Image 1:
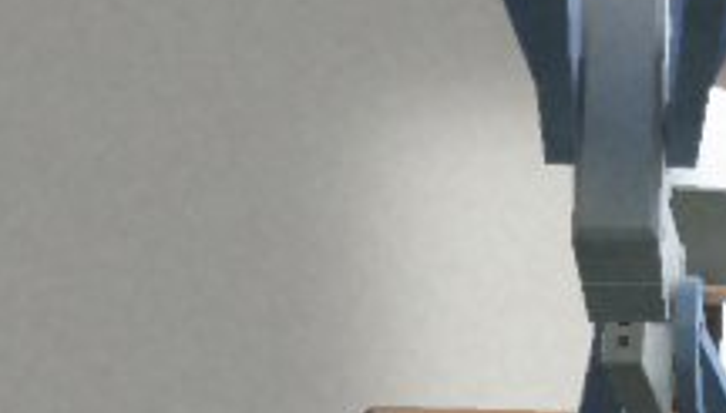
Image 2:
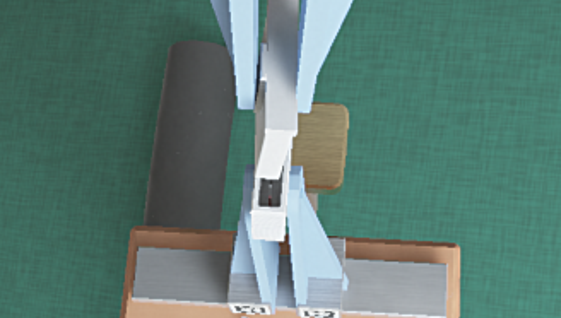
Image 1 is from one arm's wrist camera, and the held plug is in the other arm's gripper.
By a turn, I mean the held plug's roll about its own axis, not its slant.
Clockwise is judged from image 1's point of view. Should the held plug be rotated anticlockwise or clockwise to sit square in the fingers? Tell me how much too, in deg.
1.9° anticlockwise
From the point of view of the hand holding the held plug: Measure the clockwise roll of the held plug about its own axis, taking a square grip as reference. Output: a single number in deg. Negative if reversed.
-1.9
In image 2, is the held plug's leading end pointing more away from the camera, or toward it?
Away
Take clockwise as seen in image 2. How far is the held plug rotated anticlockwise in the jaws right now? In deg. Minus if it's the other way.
1.9
